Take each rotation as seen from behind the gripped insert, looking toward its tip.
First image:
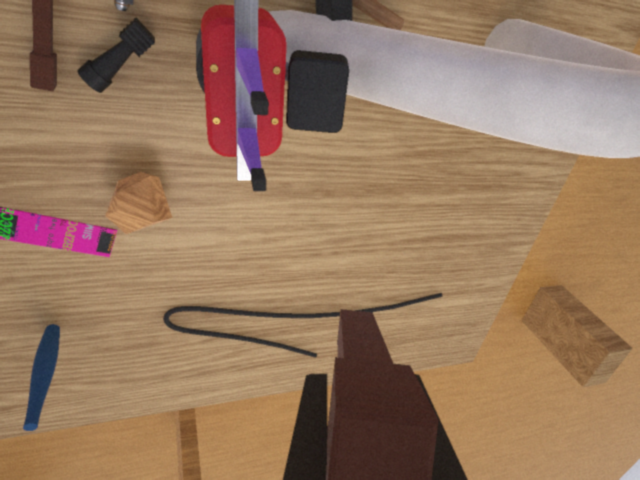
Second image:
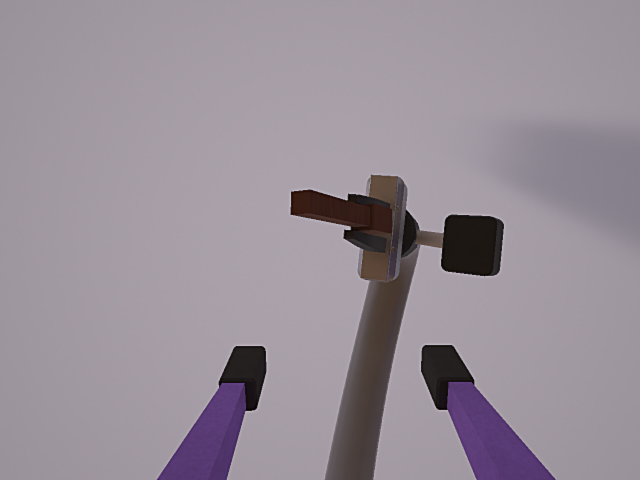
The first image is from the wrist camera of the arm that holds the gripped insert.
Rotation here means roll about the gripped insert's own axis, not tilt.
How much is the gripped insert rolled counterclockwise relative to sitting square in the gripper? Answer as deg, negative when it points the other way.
-6
